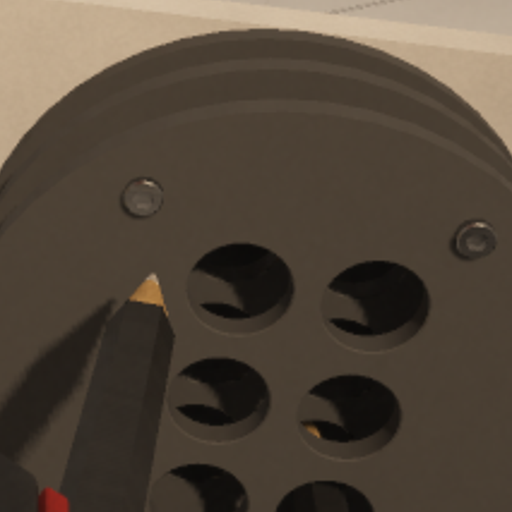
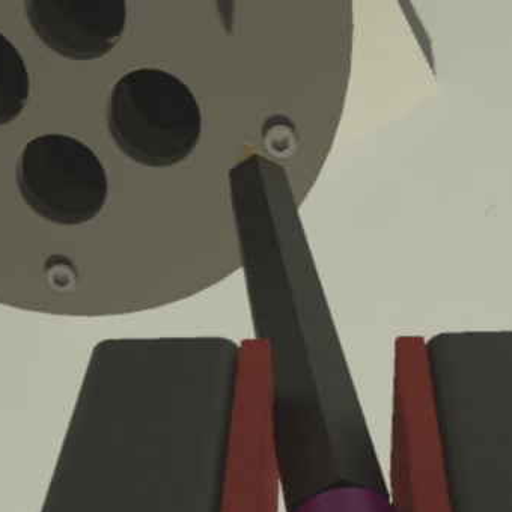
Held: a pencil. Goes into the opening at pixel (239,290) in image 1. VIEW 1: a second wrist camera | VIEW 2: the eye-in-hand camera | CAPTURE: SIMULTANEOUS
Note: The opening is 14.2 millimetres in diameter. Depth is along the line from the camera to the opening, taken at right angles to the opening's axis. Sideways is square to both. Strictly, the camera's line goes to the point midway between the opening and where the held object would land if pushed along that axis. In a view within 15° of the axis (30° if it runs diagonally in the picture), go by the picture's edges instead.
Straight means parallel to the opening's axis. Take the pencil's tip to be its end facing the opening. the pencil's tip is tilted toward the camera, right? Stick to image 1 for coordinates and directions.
no
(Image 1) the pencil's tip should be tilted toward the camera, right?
yes
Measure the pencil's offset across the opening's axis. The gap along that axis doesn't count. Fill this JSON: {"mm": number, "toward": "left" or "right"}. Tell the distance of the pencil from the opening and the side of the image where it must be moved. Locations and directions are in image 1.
{"mm": 11.0, "toward": "right"}
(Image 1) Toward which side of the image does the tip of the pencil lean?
Right
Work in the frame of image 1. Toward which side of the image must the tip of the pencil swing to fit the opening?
Left
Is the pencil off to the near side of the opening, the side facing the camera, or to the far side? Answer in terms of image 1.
near
